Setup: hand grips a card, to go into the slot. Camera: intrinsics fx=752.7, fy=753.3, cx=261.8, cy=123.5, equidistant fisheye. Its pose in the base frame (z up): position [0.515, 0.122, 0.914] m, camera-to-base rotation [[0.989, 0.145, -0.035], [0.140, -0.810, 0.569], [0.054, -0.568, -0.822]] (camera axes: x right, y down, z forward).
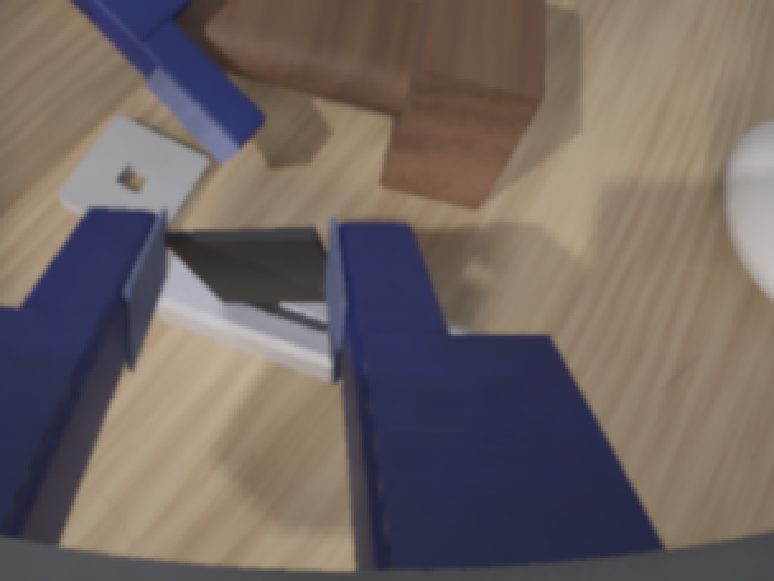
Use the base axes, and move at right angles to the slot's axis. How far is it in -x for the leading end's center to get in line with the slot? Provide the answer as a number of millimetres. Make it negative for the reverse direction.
1.8
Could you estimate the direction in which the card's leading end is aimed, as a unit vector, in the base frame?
[0.29, 0.09, -0.95]
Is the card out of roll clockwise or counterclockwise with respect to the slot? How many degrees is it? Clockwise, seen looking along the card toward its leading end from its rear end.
Counterclockwise, 17°
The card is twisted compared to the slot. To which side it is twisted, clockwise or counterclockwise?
Counterclockwise
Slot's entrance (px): (275, 309)
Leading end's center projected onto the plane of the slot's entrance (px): (281, 321)
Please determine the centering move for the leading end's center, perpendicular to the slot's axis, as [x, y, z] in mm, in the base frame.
[-1.8, 2.5, 0.4]
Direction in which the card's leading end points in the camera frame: [0.25, 0.51, 0.83]
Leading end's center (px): (284, 298)
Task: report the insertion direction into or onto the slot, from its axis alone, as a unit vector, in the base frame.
[0.04, 0.17, -0.98]
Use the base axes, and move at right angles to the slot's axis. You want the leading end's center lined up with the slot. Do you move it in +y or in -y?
+y
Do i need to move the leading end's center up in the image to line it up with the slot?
Yes
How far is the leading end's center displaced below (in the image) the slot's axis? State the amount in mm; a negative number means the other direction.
2.8
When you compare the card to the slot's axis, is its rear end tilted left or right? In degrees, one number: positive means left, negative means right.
14
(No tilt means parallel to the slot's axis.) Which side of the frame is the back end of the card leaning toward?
Left
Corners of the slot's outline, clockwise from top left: (225, 284), (330, 321), (325, 333), (220, 296)
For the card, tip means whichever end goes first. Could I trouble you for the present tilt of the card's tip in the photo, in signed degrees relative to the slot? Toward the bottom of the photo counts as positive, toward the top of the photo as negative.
+6°
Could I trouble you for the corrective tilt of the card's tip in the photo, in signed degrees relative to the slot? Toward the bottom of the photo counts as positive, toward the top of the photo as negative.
-6°
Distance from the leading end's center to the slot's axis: 3.2 mm
